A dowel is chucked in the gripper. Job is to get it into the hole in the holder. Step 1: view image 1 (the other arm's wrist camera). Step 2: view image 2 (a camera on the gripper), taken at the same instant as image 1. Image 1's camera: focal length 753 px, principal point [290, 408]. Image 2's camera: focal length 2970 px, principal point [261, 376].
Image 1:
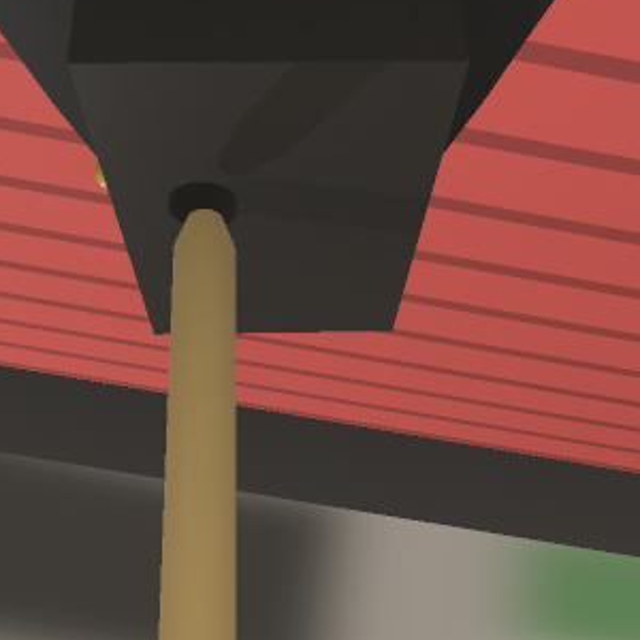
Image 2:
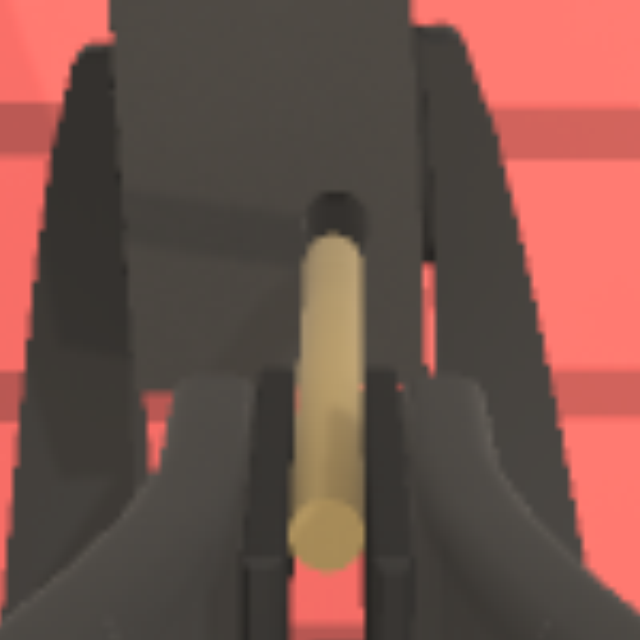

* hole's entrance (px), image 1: [203, 206]
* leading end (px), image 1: [205, 219]
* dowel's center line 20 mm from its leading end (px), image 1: [199, 508]
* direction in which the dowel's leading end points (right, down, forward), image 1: [-0.03, -0.92, 0.39]
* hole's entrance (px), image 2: [336, 225]
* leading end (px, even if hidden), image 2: [333, 254]
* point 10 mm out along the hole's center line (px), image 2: [336, 254]
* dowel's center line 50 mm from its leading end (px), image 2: [328, 446]
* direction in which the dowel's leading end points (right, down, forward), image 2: [0.03, -0.26, 0.96]
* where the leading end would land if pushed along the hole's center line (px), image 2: [333, 247]
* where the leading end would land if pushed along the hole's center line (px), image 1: [206, 190]
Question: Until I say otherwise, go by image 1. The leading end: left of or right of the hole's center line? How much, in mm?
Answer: right, 0.1 mm
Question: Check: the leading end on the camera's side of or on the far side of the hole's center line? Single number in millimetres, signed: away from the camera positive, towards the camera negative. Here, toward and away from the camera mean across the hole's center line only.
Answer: -1.7
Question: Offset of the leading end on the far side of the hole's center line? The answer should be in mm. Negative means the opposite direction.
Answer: -1.7
